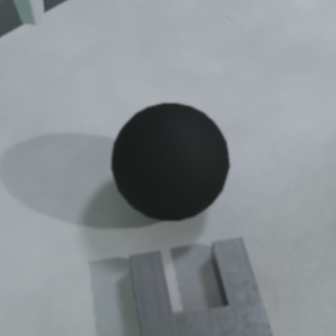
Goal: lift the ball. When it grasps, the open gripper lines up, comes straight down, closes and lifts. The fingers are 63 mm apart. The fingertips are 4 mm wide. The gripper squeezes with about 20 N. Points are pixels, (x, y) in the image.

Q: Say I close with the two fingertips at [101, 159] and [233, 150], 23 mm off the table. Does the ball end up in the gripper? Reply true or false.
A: true
